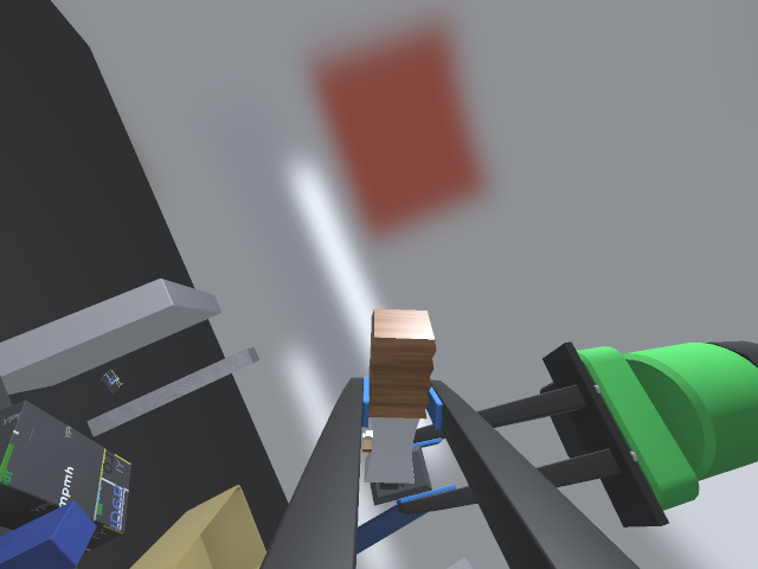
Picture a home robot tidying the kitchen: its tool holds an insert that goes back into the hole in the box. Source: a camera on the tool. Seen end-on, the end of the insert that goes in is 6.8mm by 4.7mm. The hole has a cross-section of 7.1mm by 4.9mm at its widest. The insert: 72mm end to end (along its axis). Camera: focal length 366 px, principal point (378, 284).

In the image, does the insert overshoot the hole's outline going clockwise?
Yes.

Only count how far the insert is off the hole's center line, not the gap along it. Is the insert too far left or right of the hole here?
left

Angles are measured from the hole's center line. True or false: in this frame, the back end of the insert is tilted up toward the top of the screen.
True

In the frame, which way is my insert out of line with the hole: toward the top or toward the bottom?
bottom

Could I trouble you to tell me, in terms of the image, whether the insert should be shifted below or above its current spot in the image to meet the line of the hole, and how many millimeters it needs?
Above, 1.6 mm

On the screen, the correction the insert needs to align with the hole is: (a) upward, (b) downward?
(a) upward

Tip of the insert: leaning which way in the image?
Left

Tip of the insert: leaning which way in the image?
Left
